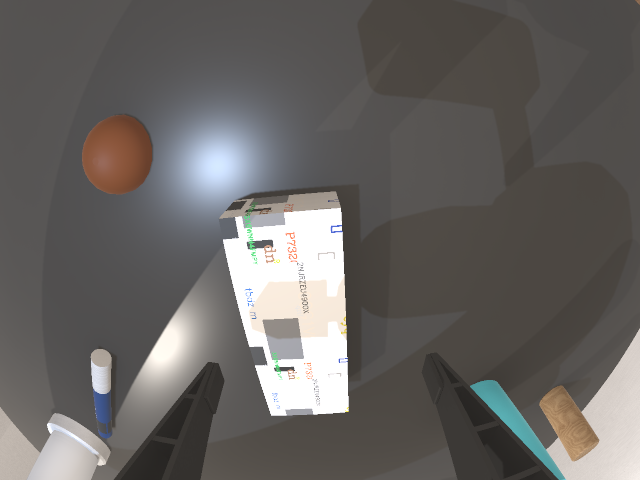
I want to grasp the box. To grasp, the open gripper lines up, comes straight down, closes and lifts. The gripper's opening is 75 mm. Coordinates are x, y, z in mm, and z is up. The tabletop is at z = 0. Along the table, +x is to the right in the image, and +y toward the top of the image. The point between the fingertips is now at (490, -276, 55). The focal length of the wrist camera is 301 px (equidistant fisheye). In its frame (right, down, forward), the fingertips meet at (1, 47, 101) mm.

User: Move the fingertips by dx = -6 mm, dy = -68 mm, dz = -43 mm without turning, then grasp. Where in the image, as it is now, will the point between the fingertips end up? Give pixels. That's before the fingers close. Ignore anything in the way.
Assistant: (309, 393)

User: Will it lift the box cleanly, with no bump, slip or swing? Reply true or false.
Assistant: true
